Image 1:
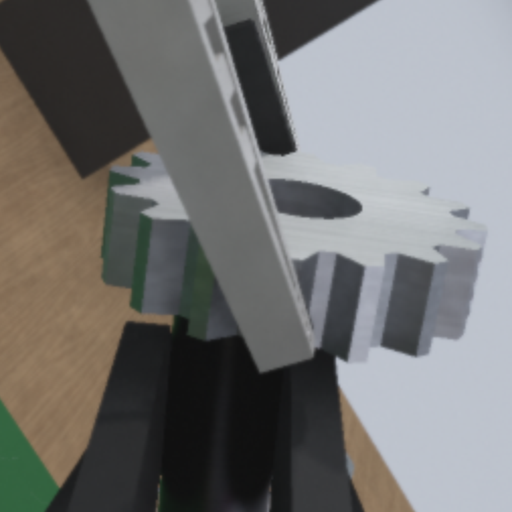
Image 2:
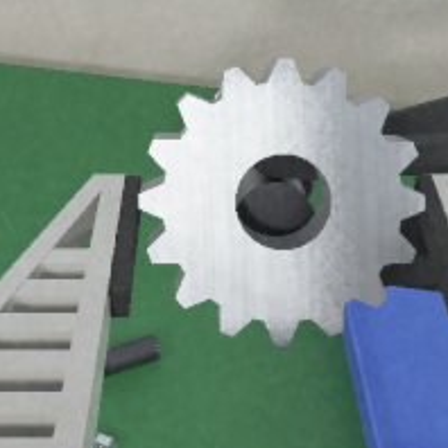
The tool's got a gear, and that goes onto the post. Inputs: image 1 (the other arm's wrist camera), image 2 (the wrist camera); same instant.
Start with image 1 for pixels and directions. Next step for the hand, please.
Tilt the gear's rear end 2.8 deg to the left and 2.3 deg further from the camera, pivoting on its leading end. Move the gear 5.7 mm to the left. Then slide it straight on.
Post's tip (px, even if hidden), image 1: [232, 304]
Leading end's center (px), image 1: [285, 284]
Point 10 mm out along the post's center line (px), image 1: [240, 218]
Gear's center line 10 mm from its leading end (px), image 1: [299, 198]
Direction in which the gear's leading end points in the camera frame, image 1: [-0.15, 0.92, 0.35]
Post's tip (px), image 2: [274, 223]
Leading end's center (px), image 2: [276, 191]
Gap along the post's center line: 3.0 mm
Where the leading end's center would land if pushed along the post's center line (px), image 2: [274, 187]
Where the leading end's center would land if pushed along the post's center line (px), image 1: [282, 309]
